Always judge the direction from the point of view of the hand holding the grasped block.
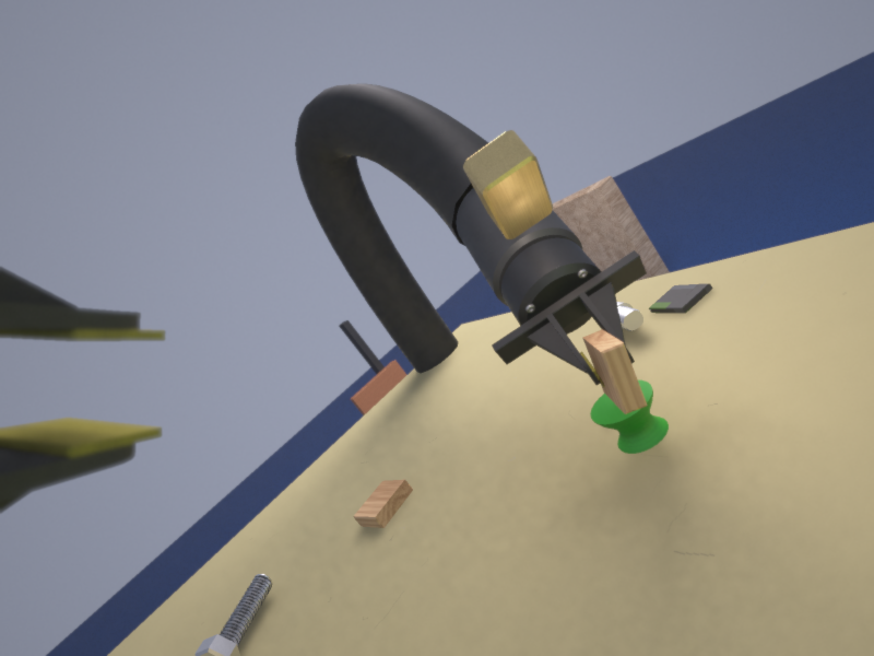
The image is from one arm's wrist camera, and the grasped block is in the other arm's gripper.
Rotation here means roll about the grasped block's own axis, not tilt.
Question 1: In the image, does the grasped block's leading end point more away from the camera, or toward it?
Toward

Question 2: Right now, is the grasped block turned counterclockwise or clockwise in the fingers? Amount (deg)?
12.2 degrees counterclockwise
